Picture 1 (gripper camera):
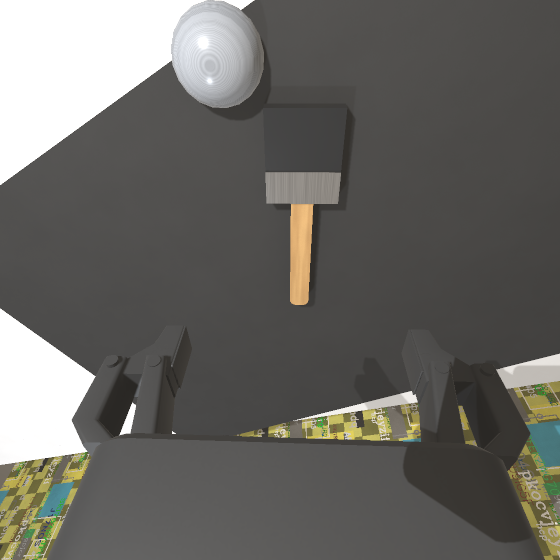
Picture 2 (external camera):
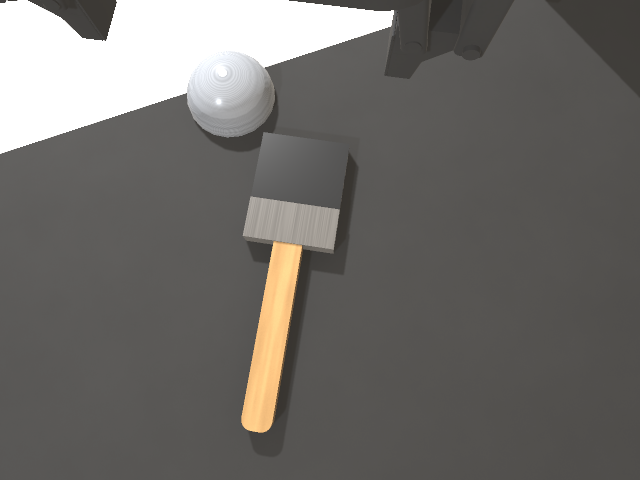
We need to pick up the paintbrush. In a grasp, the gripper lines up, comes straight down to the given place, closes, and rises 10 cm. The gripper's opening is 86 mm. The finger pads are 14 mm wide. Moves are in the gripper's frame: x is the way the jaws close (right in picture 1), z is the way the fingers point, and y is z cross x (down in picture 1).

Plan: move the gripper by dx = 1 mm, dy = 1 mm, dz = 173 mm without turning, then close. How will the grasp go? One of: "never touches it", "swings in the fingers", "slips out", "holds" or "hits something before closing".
holds
